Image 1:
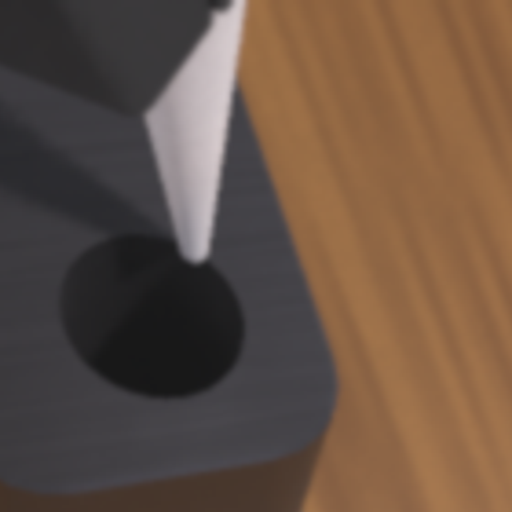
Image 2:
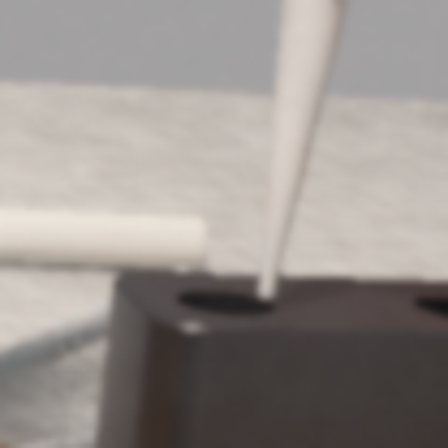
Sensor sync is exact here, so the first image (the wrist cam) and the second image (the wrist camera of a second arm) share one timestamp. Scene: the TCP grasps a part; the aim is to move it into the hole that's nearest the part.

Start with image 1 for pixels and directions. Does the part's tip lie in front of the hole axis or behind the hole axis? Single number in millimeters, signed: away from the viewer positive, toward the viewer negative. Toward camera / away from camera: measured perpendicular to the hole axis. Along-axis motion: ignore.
5.0
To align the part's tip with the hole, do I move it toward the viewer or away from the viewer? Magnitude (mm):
Toward, 5.0 mm
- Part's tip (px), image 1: [194, 249]
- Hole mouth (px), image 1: [153, 316]
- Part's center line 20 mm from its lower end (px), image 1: [185, 107]
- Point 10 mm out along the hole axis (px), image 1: [159, 262]
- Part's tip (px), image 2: [265, 295]
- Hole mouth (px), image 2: [225, 303]
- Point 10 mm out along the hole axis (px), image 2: [235, 226]
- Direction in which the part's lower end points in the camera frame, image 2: [-0.18, 0.98, 0.10]
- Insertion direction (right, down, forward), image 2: [-0.16, 0.97, 0.18]
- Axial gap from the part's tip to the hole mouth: 2.2 mm
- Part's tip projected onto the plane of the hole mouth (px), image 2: [263, 312]
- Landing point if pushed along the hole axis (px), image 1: [192, 261]
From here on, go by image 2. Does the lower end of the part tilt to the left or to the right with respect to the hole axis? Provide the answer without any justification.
Left
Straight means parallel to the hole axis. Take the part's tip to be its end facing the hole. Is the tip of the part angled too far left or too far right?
Too far left
